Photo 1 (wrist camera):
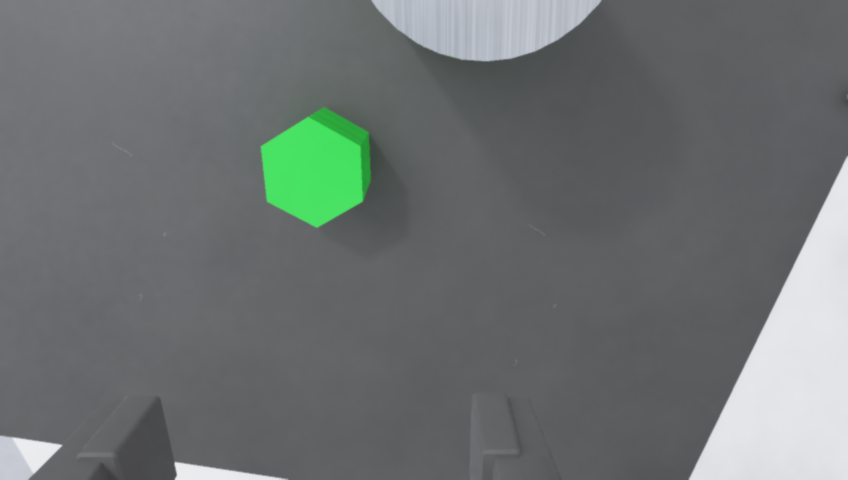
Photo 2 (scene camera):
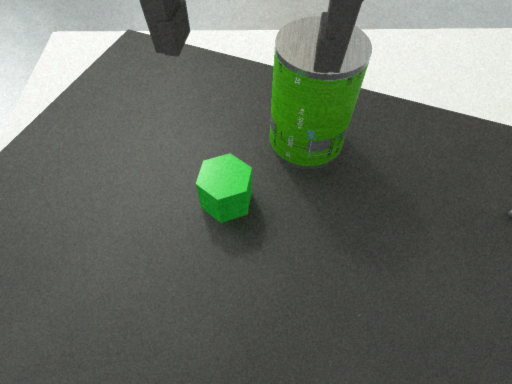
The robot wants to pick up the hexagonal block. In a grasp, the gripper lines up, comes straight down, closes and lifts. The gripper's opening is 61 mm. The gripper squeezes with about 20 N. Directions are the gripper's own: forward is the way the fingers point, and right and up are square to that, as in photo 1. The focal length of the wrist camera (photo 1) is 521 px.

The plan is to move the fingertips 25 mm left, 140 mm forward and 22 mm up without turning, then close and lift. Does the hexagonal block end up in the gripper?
Yes

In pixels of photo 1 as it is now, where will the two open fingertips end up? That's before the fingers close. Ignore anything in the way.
[248, 173] and [387, 172]

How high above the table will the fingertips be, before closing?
31 mm

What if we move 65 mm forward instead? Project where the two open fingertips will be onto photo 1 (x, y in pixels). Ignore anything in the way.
[262, 293] and [452, 292]

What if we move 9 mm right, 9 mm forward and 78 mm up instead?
[163, 21] and [527, 18]

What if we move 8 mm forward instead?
[187, 409] and [467, 407]

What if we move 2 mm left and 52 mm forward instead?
[243, 313] and [449, 311]
